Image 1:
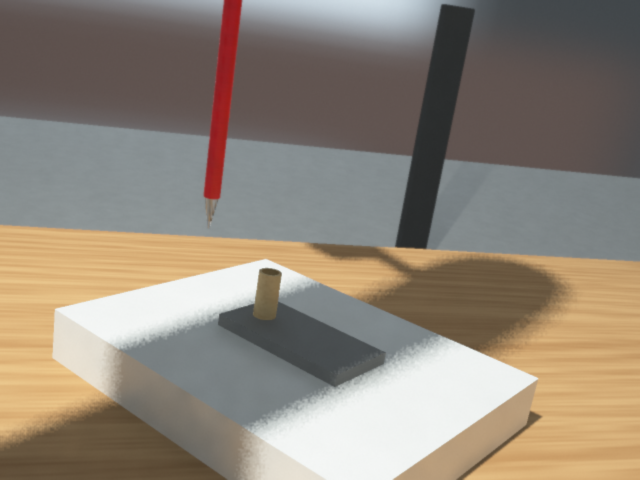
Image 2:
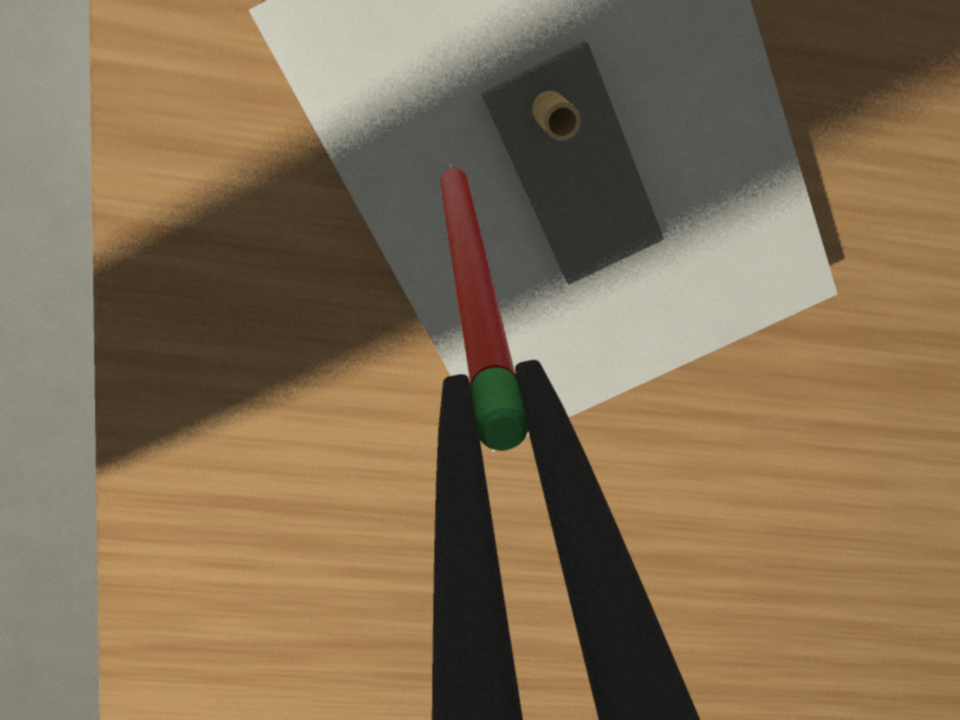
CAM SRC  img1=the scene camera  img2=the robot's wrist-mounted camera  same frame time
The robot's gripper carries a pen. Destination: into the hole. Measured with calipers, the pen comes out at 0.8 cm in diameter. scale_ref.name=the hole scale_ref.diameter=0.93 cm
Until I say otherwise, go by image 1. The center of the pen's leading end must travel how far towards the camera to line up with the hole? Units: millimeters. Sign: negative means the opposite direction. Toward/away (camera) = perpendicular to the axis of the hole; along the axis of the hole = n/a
-21.5
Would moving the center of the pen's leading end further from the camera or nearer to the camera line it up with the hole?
further
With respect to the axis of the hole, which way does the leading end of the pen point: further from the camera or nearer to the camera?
further
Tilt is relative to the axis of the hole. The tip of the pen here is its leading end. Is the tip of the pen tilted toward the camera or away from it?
away
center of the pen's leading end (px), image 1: (208, 228)
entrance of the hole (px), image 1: (270, 271)
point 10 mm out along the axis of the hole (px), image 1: (273, 254)
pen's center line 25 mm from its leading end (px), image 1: (213, 178)
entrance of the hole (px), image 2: (562, 121)
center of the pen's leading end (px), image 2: (450, 165)
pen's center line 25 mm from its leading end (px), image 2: (455, 191)
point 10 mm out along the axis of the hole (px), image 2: (568, 127)
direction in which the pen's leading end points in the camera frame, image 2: [-0.09, -0.48, 0.88]
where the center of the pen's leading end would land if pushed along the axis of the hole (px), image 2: (444, 146)
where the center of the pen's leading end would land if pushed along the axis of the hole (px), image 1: (202, 279)
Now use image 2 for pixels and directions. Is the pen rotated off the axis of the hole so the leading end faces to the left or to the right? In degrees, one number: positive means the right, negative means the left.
1
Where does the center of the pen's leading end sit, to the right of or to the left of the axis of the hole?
left
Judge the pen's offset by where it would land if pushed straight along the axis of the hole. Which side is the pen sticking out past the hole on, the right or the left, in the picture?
left
